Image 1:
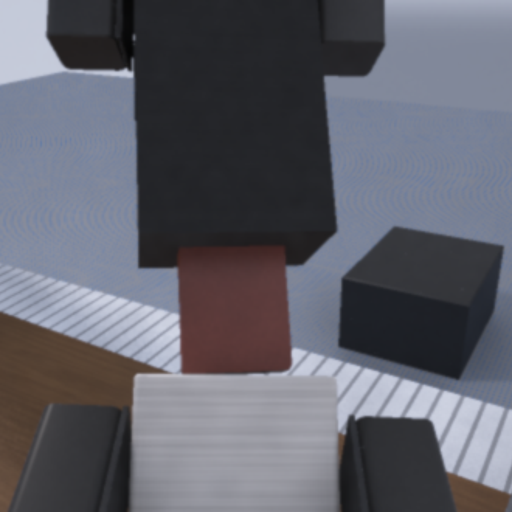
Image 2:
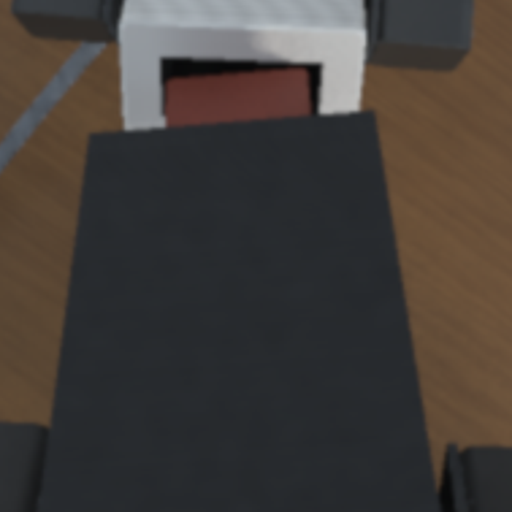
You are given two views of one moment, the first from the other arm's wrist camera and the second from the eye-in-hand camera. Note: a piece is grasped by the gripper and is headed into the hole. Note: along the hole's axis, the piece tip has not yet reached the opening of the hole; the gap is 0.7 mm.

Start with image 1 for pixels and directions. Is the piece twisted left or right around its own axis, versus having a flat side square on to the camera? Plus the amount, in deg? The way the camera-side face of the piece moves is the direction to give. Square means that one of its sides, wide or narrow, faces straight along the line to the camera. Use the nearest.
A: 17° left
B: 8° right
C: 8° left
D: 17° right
B
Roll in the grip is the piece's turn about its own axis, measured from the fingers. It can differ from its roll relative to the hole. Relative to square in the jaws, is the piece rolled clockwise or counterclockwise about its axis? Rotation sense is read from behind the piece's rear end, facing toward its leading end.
Counterclockwise
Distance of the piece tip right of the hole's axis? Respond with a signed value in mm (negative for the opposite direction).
+0.2
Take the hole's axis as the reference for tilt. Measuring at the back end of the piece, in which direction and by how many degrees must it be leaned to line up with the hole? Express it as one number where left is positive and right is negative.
-3°
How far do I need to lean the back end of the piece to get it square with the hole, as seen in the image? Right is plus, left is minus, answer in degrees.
3°
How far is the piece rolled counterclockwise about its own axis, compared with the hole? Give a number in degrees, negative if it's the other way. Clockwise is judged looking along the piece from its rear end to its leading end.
+6
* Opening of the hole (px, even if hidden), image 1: [234, 377]
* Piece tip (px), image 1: [236, 373]
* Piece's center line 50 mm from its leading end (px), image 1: [222, 88]
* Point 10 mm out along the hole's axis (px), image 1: [235, 315]
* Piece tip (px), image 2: [238, 93]
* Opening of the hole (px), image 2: [240, 90]
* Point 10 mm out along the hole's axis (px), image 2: [236, 140]
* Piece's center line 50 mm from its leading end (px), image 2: [245, 421]
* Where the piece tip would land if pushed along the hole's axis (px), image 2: [239, 90]
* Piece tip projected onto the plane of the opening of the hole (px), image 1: [236, 377]
